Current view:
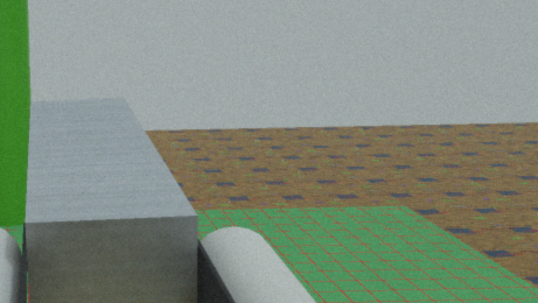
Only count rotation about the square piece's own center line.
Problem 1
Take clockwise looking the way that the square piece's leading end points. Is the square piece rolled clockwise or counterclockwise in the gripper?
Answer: Counterclockwise
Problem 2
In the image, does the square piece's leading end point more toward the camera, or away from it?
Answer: Away
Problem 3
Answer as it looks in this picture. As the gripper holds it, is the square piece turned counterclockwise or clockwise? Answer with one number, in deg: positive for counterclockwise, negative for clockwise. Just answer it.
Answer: 4
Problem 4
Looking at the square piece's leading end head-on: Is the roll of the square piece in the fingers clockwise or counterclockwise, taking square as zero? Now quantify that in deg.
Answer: 4 degrees clockwise
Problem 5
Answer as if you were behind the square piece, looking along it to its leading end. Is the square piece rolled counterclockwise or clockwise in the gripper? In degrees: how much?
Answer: 4 degrees counterclockwise
